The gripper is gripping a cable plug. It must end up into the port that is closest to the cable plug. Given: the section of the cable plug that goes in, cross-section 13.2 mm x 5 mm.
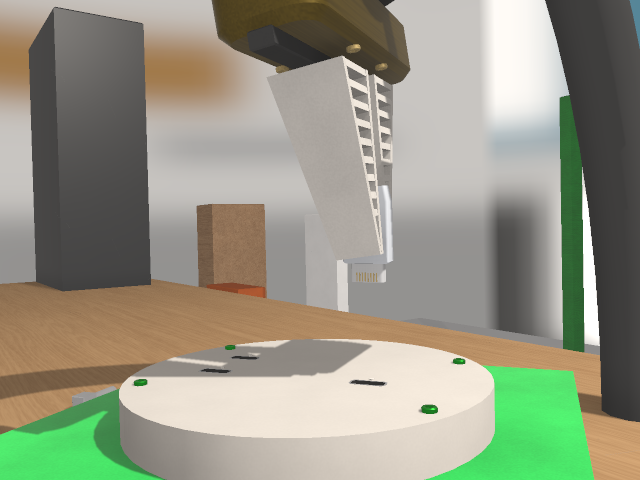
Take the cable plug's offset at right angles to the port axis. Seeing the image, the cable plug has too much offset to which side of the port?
The right
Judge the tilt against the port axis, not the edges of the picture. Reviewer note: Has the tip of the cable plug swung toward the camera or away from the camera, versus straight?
The tip has swung 4° away from the camera.
